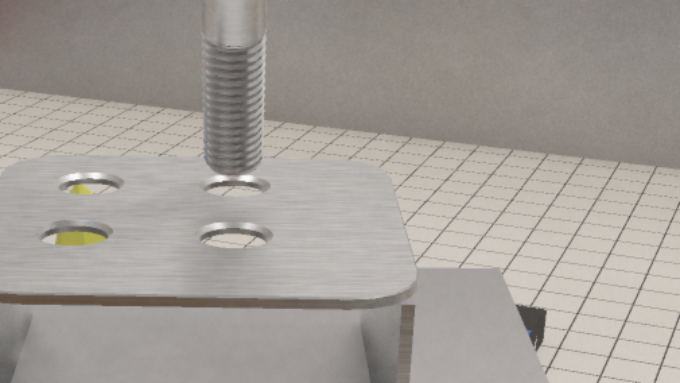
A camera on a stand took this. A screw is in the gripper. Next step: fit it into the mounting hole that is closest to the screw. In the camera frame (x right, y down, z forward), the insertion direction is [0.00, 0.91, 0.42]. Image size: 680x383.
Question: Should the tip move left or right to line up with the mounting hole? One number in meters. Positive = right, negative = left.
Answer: 0.0006
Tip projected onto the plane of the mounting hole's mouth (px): [232, 188]
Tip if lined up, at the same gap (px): [235, 155]
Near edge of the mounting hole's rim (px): [234, 195]
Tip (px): [233, 158]
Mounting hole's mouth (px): [235, 185]

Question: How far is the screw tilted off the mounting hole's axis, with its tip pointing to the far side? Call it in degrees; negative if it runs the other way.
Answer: 24
